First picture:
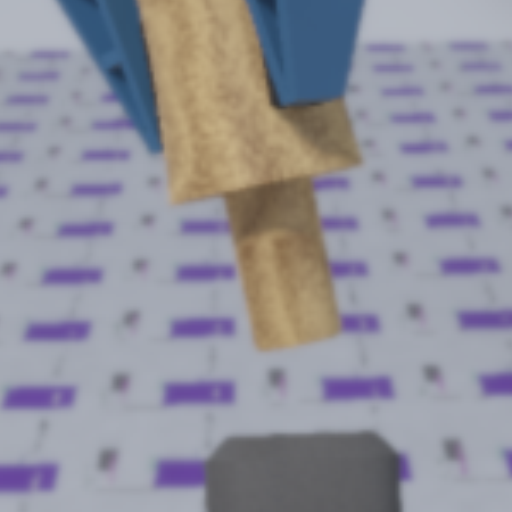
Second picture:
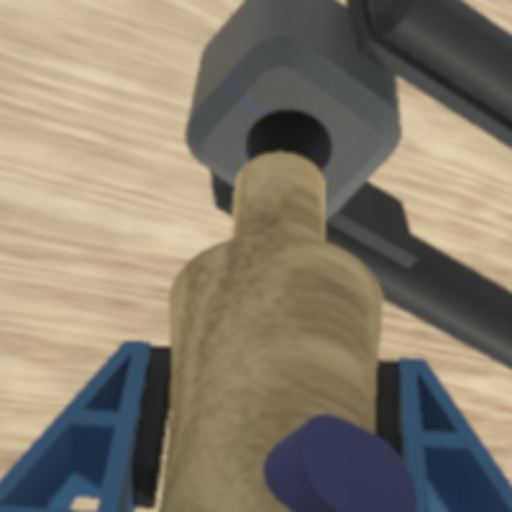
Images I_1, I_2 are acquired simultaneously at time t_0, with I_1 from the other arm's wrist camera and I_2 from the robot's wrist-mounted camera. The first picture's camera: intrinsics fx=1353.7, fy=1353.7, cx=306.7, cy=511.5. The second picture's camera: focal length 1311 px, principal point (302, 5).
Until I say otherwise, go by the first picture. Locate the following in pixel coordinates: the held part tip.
(299, 342)
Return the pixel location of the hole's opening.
(296, 433)
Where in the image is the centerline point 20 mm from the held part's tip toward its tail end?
(261, 158)
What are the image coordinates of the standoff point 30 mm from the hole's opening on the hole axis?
(286, 157)
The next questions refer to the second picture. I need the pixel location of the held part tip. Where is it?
(280, 183)
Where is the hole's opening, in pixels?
(288, 146)
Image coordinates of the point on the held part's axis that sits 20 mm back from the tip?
(275, 329)
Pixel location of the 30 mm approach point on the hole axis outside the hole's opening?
(278, 306)
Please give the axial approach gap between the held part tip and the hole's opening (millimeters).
10.1 mm
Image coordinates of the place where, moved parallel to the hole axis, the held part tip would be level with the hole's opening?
(283, 137)
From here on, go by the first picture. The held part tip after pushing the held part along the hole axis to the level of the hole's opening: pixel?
(302, 433)
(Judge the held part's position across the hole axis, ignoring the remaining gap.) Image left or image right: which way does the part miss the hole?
Image right
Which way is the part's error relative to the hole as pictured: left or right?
Right
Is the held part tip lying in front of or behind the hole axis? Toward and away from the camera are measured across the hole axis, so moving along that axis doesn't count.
Behind
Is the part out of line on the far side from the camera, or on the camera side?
On the far side from the camera, 1.3 mm.
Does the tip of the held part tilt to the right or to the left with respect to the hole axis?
Right
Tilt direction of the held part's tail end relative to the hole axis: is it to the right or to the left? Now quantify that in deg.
Left, 10°
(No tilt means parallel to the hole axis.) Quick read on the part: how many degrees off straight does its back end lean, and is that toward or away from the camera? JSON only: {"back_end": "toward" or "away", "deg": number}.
{"back_end": "toward", "deg": 9}
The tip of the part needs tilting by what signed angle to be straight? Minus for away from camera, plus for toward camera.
+9°
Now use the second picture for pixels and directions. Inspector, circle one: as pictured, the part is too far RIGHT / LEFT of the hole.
Left
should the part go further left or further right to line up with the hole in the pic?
further right
